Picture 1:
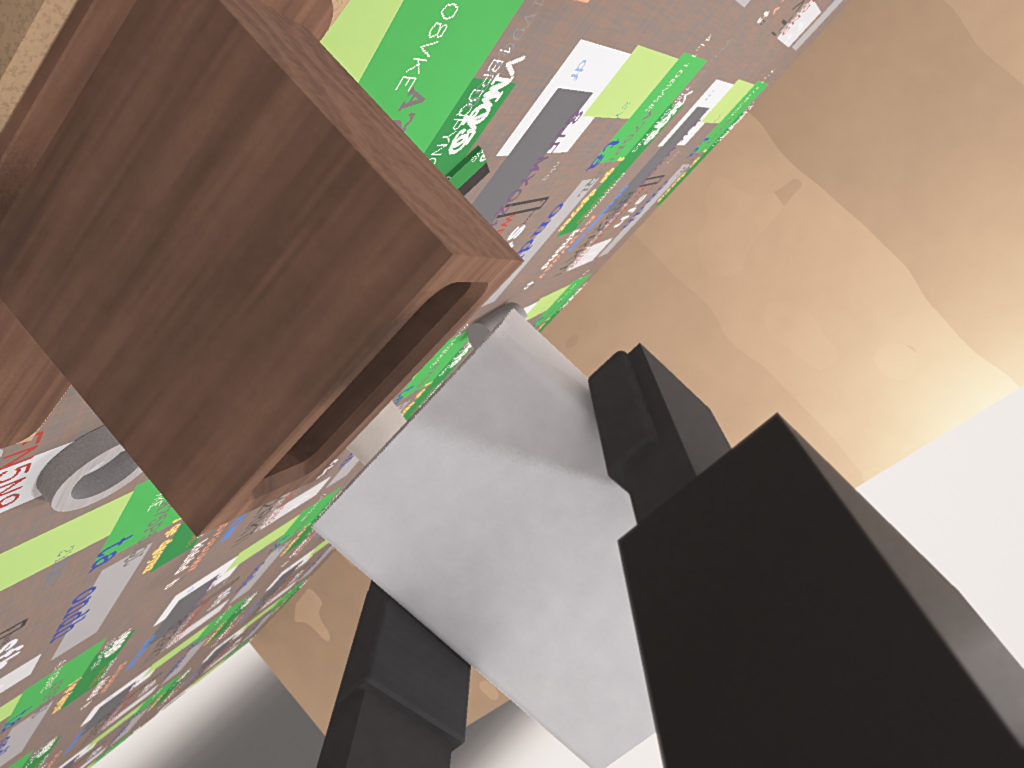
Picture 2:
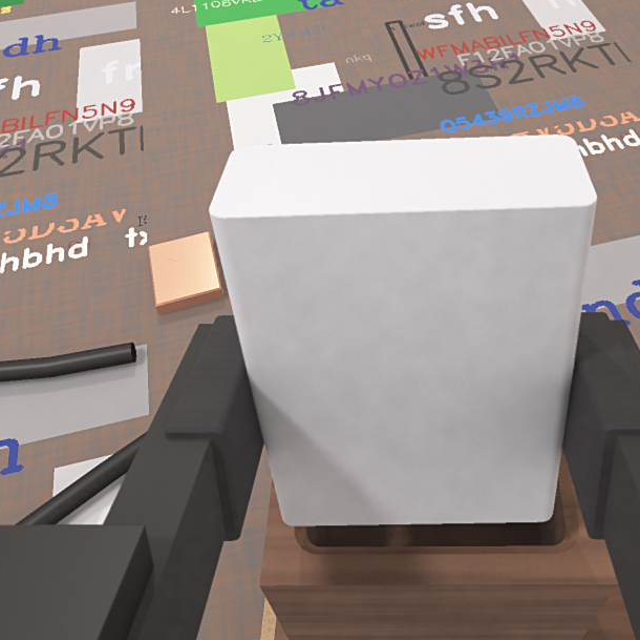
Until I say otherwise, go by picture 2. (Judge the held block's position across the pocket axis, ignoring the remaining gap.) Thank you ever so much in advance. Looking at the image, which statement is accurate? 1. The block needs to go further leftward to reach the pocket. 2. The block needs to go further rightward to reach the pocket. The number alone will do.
2
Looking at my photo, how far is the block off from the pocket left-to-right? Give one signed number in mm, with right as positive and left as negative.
-3.4 mm
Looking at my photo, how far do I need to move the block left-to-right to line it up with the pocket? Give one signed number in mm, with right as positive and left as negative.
+3.4 mm
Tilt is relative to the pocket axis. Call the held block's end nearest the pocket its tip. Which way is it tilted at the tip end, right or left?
right
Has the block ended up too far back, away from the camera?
No
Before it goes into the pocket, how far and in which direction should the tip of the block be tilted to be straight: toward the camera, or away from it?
12° away from the camera
